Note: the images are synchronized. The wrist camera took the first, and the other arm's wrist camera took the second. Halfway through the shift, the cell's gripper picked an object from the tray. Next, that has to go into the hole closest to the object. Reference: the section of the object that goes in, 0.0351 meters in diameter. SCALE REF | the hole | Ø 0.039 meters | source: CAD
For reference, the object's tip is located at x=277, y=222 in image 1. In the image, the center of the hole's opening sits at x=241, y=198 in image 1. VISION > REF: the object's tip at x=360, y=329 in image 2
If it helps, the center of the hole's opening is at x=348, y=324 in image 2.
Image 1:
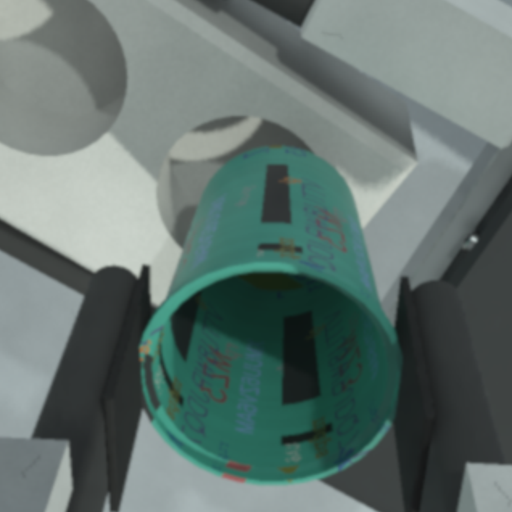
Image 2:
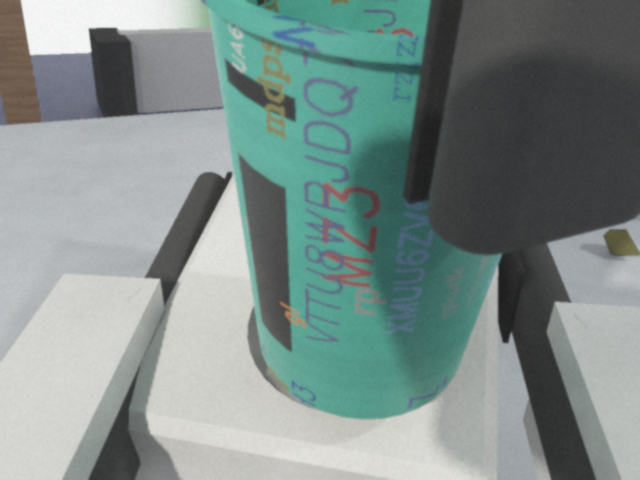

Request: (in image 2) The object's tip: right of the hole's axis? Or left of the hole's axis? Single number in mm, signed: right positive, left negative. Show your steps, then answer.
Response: Tip at x=360, y=329, hole at x=348, y=324
Gap along the axis ≈ 8.8 mm
Pushed straight in, it lands at x=359, y=360
Its miss has a component of 12.1 px right
Scale that way ≈ 5.34 px/mm
Offset = 12.1 / 5.34 = 2.3 mm
So: +2.3

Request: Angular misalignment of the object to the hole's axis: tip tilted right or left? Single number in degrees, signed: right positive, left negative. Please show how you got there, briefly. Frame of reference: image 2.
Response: Tip at x=360, y=329
50 mm back along its center line: x=388, y=62
If it were straight, that would be at x=369, y=62
The difference has a component of 18.7 px right
At about 8.37 px/mm, that's 18.7 / 8.37 = 2.2 mm
Its back end leans asin(2.2 / 50) = 3° that way, so its tip points left
So: -3

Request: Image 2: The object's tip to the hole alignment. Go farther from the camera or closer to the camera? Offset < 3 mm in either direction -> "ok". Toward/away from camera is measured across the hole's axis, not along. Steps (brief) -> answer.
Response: Image 2: tip at x=360, y=329, hole at x=348, y=324
Image 1: tip at x=277, y=222, hole at x=241, y=198
Let g be the gap along the axis, d the offset away from image 2's camera, and s the offset to the right in image 2
s ≈ 2.3 mm
In image 2 it looks -0.7 mm out along the axis: 0.64 g + 0.77 d - 0.01 s = -0.7
In image 1 it looks 8.5 mm across the axis (right is positive): -0.96 d + 0.29 s = 8.5
Solving: g = 8.8 mm, d = -8.2 mm
So: Farther

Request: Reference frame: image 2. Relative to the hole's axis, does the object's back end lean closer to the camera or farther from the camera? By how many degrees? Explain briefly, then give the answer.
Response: If it were straight, the object would be seen about 39° from end-on
It's seen about 40° from end-on
Its back end leans 40 - 39 = 1° farther from the camera, so its tip points closer to the camera
So: 1° farther
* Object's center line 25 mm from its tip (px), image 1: x=274, y=275
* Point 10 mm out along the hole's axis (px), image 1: x=238, y=218
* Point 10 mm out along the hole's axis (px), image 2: x=349, y=289
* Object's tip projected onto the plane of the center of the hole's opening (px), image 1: x=278, y=204
